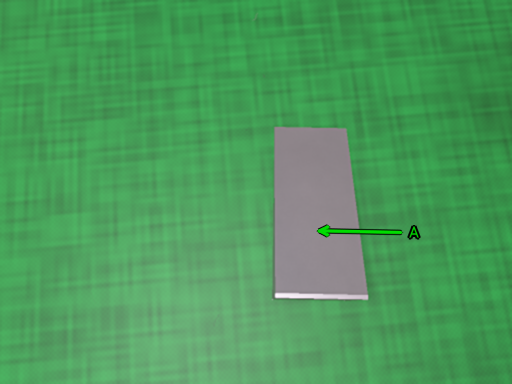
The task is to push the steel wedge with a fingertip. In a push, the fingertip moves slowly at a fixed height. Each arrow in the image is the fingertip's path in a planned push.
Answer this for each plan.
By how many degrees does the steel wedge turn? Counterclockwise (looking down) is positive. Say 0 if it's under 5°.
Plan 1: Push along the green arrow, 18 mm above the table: 0
